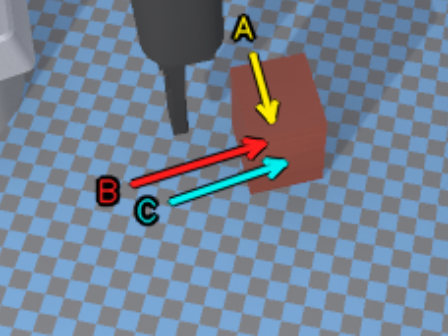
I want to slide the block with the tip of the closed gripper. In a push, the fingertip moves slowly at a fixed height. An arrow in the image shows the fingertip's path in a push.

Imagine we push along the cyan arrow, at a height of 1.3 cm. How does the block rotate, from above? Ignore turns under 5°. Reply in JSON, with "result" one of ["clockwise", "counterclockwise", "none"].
{"result": "counterclockwise"}
